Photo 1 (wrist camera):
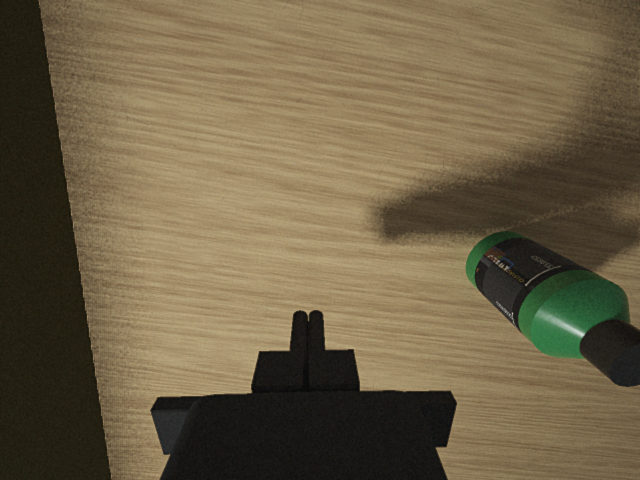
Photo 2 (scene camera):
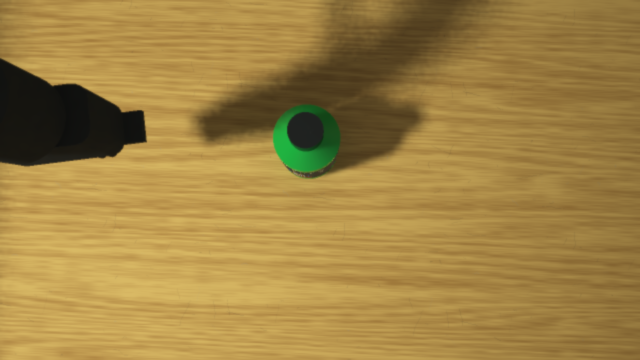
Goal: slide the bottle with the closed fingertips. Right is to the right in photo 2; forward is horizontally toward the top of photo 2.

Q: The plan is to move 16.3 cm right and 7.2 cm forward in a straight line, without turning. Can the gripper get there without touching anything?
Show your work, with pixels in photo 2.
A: Path of the gripper's tip: (107, 147) to (310, 59)
Height above the table: 9.0 cm to 9.0 cm
Nothing is in the way.
Answer: Yes.
